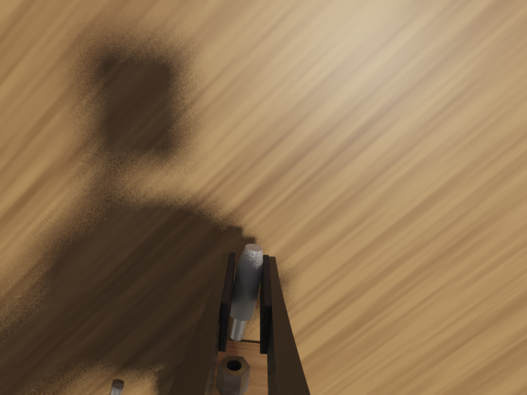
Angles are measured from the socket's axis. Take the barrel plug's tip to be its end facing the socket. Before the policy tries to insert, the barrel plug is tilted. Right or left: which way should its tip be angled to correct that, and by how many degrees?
Right, 4 degrees

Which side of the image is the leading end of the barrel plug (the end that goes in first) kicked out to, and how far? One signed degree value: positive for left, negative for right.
4°

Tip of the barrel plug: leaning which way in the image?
Left
